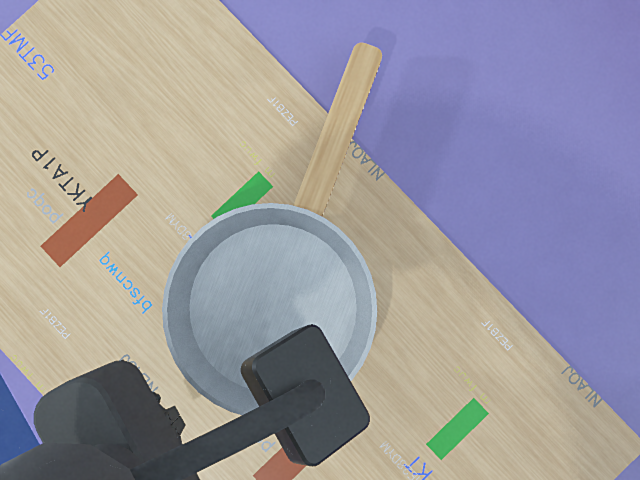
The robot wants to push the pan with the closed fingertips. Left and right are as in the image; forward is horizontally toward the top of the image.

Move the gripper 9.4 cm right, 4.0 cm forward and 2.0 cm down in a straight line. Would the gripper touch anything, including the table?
Yes.
